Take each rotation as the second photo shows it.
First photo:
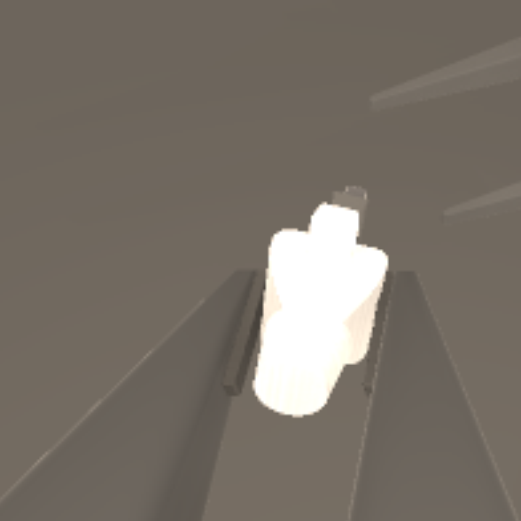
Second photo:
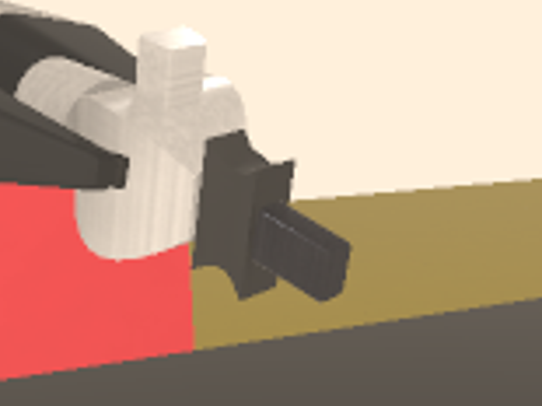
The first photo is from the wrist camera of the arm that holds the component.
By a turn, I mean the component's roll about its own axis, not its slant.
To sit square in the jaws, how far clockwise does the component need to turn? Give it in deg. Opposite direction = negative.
15.6
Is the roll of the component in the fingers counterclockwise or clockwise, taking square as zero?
counterclockwise
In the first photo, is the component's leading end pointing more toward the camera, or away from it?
away
